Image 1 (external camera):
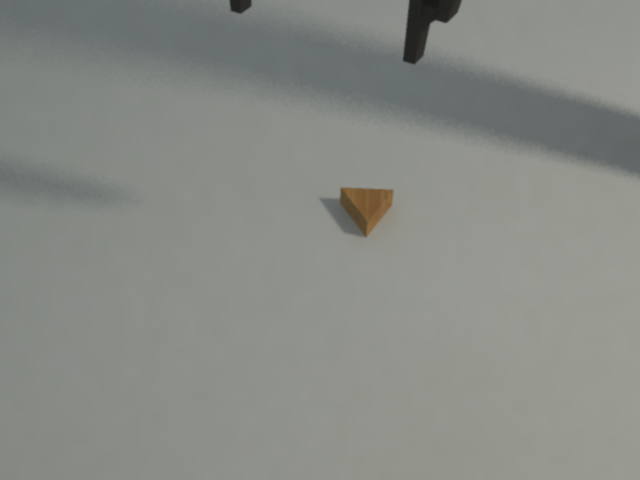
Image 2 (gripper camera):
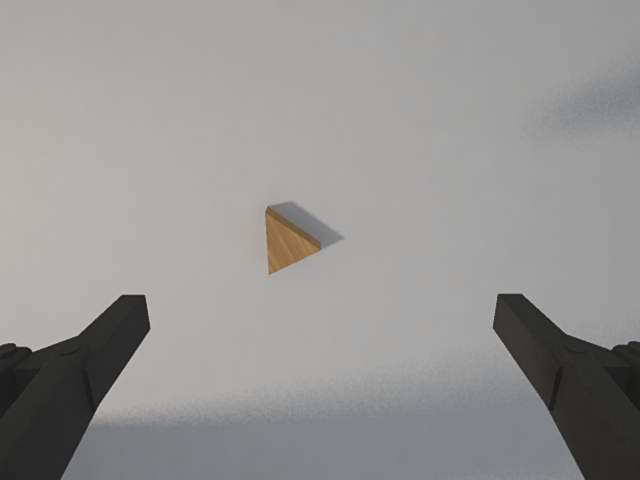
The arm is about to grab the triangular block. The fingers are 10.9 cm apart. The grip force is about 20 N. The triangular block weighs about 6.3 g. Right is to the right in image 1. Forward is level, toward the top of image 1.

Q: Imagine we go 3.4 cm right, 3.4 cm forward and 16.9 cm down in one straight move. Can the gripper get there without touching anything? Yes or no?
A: No
